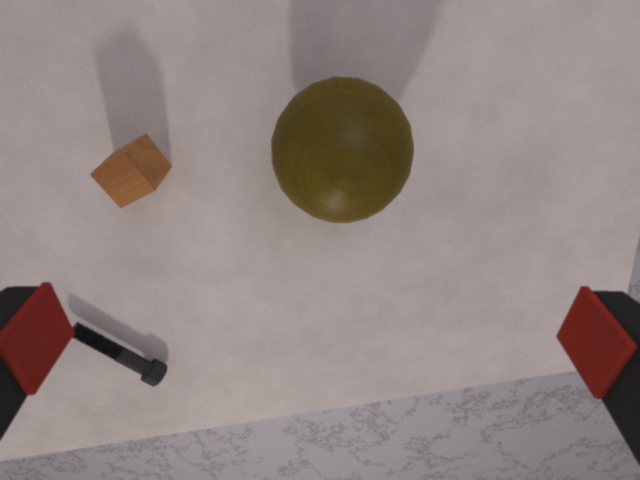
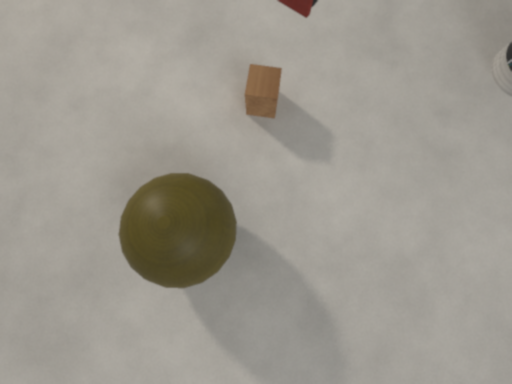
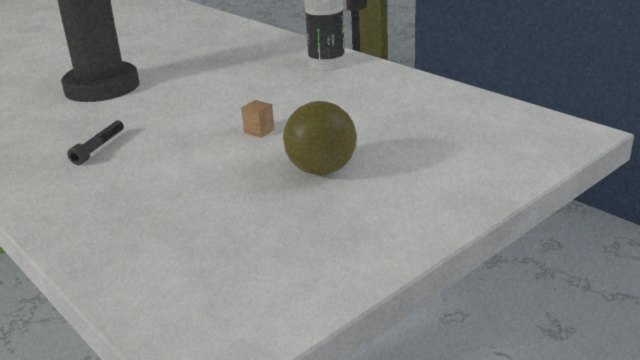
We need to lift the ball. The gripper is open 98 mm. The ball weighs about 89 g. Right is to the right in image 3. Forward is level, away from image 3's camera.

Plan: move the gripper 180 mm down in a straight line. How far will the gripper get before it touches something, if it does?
About 156 mm
